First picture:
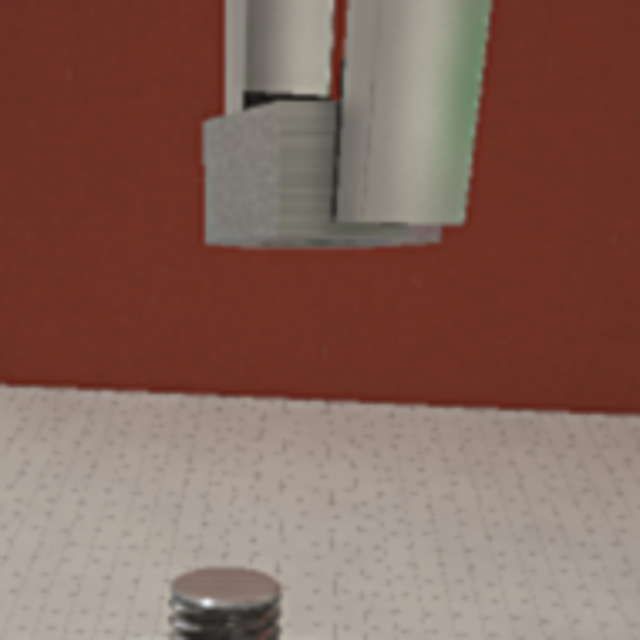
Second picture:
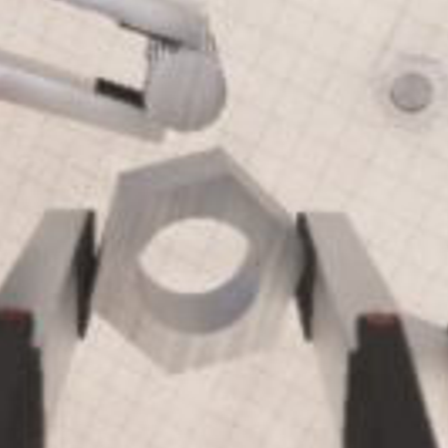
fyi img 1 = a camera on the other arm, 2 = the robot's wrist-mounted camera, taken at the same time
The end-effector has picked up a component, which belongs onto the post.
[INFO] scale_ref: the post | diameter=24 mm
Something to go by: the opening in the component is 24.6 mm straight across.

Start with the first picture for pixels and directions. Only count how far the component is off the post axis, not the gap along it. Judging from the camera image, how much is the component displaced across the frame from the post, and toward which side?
17.7 mm toward the right

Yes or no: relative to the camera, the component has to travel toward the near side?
Yes

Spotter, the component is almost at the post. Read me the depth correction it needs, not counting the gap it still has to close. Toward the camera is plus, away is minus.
+7.7 mm

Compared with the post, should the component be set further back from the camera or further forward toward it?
Further forward

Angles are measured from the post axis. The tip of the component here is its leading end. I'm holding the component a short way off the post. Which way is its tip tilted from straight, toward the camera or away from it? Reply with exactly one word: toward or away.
toward
